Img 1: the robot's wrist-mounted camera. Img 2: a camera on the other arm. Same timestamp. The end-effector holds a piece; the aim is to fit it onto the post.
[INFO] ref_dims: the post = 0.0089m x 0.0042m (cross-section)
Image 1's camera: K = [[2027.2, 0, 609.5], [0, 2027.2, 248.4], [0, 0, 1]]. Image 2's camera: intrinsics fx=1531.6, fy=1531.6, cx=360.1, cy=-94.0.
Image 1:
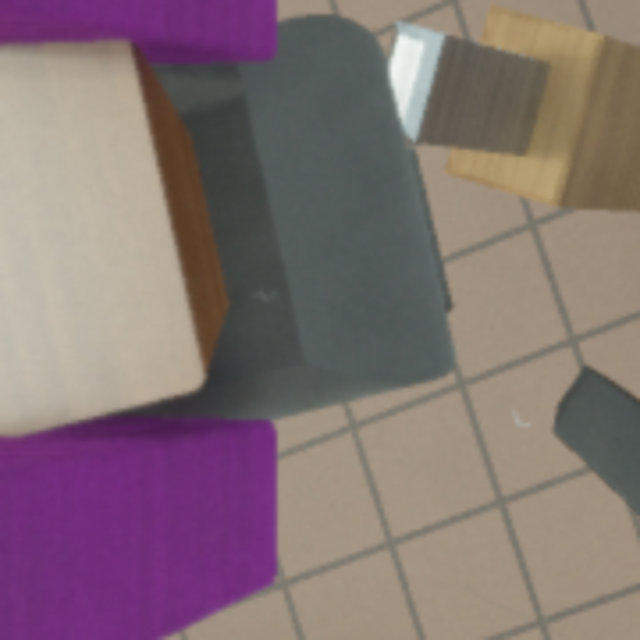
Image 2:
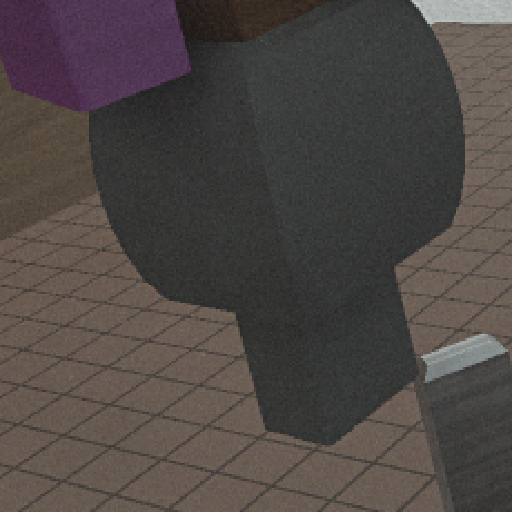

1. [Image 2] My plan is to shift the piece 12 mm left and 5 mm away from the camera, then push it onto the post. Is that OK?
Not yet. That move goes the wrong way. Turn the piece 30° clockwise, as seen from its tail end. Move the piece 12 mm right and 5 mm away from the camera. Then push it straight on.
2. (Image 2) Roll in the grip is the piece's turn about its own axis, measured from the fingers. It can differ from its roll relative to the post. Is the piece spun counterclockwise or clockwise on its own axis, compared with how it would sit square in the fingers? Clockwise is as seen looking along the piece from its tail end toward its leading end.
counterclockwise
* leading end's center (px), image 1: x=386, y=242
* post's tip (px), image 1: x=400, y=80
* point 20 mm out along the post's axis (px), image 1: x=286, y=58
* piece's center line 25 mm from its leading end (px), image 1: x=236, y=241
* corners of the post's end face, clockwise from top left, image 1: x=399, y=35, x=424, y=42, x=401, y=126, x=377, y=118
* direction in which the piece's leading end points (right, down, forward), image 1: [0.30, 0.00, 0.95]
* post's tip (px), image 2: x=456, y=348
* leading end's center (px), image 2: x=343, y=403
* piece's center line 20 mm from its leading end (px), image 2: x=294, y=204
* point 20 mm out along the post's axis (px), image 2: x=411, y=157
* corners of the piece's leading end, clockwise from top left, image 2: x=262, y=431, x=355, y=360, x=423, y=375, x=330, y=449
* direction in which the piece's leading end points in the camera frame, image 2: [0.22, 0.96, 0.17]
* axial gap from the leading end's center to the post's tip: 0 mm
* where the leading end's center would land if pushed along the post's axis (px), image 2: x=344, y=404
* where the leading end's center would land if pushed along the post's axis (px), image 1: x=387, y=242
